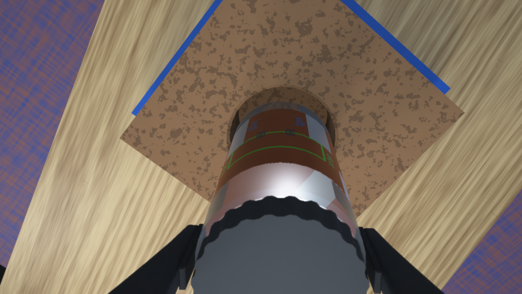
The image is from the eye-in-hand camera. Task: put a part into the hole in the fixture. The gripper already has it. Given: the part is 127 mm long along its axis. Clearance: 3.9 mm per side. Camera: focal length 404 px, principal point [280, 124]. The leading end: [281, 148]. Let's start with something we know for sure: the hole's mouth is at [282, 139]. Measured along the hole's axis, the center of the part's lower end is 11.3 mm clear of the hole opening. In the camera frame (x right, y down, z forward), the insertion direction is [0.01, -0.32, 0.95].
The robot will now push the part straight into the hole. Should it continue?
Yes. It's lined up and straight, so guide it straight in.
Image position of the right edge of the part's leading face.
[327, 148]
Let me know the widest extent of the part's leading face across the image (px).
92
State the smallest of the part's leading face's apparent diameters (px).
85
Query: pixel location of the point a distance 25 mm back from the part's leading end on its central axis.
[281, 164]
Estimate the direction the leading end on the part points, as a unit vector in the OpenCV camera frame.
[0.01, -0.32, 0.95]
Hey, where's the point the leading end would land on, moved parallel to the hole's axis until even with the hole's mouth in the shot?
[281, 141]
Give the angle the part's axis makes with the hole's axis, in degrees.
0
